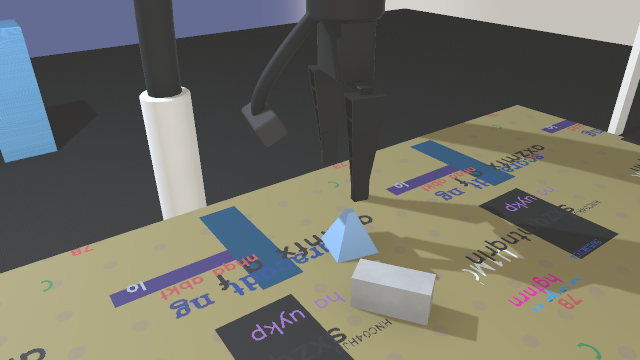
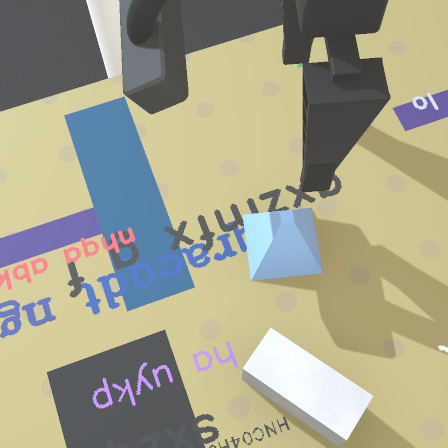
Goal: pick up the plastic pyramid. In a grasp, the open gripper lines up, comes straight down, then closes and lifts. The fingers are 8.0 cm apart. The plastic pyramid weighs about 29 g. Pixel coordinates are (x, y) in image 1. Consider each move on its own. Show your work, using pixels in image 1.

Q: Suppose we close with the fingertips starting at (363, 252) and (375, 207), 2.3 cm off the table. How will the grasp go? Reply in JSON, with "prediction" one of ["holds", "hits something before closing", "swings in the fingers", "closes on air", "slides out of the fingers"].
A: Way in: clear.
The fingers overlap it by 0.4 cm from their tips.
They meet a corner or a slope.
That's too steep for friction to hold.
Answer: {"prediction": "slides out of the fingers"}

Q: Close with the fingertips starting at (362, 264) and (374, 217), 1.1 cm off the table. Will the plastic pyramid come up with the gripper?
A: Way in: clear.
The fingers overlap it by 1.7 cm from their tips.
They meet a corner or a slope.
That's too steep for friction to hold.
Answer: No.
